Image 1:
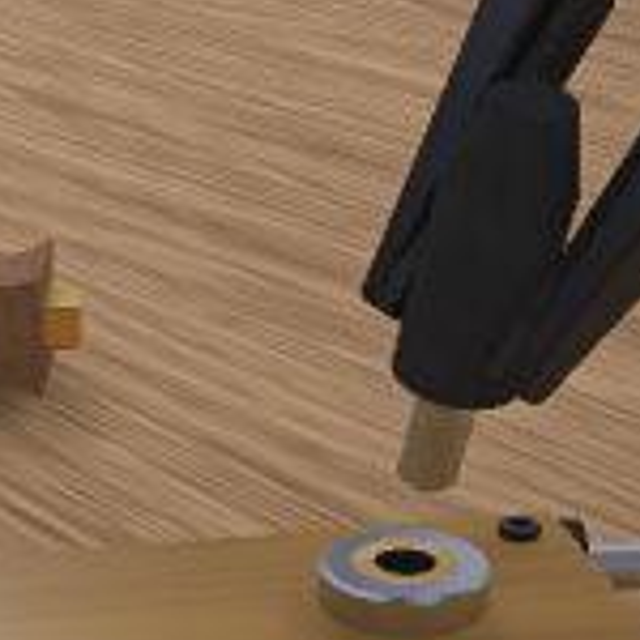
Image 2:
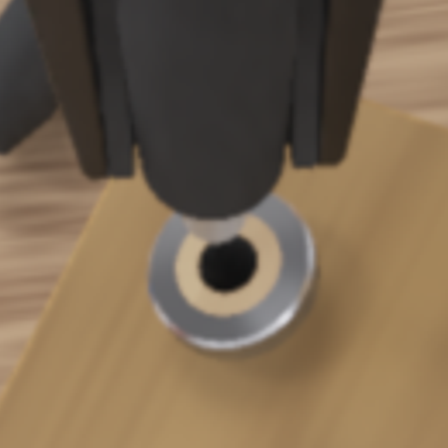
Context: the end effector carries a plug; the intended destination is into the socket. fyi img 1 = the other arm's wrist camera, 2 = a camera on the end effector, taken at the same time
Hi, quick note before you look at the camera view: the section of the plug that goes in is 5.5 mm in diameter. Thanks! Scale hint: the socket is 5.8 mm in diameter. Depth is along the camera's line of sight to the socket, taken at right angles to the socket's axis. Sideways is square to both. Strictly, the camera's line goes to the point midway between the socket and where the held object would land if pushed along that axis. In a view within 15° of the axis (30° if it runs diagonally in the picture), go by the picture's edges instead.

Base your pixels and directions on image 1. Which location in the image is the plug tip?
(424, 481)
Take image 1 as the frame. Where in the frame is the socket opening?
(405, 562)
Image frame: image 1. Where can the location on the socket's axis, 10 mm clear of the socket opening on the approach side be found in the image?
(413, 462)
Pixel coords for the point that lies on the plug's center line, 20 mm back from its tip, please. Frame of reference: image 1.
(481, 283)
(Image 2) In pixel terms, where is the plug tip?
(215, 216)
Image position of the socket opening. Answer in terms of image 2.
(227, 263)
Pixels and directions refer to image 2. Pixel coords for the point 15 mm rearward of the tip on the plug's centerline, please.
(211, 124)
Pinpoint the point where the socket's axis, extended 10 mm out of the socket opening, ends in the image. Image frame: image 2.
(202, 217)
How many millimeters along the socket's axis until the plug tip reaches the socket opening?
8.1 mm
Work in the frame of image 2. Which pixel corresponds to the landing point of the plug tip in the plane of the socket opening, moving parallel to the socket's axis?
(235, 253)
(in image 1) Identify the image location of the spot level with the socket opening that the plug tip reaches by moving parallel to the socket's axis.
(417, 561)
